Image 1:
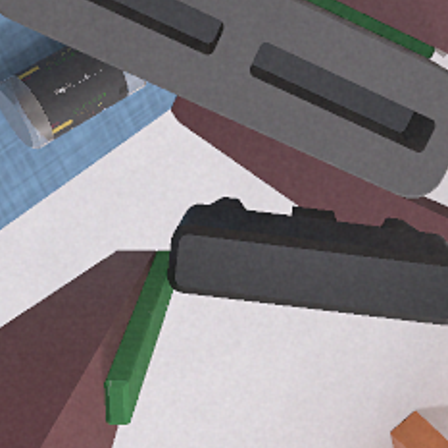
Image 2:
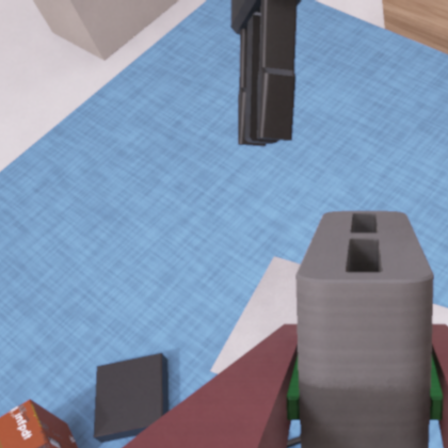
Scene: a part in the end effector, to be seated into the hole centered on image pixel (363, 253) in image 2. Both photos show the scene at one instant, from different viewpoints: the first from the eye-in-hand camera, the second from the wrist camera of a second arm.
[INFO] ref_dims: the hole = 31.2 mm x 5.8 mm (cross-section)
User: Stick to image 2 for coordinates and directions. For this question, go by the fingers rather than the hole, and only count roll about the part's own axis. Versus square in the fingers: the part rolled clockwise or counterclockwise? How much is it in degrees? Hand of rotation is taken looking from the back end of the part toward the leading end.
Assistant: 7 degrees clockwise
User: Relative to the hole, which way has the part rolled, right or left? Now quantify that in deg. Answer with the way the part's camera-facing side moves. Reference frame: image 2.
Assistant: 18 degrees right
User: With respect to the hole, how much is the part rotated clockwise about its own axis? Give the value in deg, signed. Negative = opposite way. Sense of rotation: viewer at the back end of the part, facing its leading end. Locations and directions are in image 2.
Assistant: -18
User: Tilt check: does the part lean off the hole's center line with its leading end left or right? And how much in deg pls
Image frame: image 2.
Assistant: 4 degrees left
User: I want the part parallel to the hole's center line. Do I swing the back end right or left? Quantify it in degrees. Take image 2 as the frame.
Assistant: 4 degrees left
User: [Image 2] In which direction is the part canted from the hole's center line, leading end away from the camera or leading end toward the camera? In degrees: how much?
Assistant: 5 degrees toward
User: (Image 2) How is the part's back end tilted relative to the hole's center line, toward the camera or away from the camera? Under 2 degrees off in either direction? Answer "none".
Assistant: Away
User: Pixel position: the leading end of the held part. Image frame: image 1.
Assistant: [310, 224]
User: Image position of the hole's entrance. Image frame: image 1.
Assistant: [343, 98]
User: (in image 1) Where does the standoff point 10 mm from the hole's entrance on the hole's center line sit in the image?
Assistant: [350, 107]
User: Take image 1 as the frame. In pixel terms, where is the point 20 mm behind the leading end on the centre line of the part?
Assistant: [314, 248]
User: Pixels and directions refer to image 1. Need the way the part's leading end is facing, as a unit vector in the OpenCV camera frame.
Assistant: [-0.02, -0.14, 0.99]
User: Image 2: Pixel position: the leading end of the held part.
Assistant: [262, 142]
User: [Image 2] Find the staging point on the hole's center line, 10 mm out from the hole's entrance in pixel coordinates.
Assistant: [363, 196]
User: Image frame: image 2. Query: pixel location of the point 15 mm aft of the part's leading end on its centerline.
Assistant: [264, 48]
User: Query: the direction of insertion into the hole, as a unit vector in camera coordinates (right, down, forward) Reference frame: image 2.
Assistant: [0.00, 0.96, 0.27]
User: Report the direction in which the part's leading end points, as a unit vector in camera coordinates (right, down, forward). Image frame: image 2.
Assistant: [-0.06, 0.98, 0.18]
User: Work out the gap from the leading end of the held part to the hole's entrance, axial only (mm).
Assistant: 19
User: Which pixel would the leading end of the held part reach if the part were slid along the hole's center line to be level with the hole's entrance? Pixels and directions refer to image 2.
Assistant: [266, 254]
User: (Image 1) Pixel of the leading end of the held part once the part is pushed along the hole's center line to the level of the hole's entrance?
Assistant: [301, 196]
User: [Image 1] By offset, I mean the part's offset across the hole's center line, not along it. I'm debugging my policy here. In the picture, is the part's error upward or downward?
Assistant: Downward
